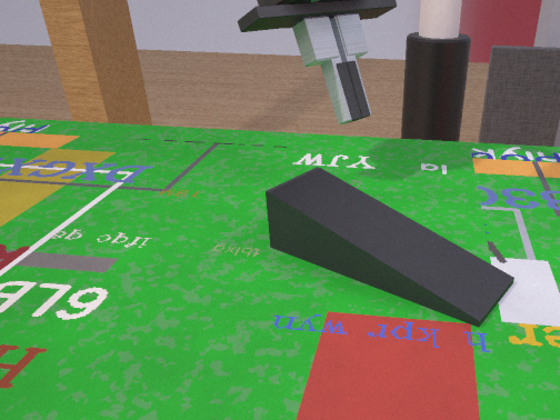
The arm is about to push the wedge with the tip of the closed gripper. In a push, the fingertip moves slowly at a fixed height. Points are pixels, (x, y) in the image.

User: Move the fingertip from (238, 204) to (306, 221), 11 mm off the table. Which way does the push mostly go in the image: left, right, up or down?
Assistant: right

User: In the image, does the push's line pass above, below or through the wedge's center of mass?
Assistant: Through it

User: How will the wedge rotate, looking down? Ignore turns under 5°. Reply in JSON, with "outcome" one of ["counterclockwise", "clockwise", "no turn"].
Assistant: {"outcome": "no turn"}
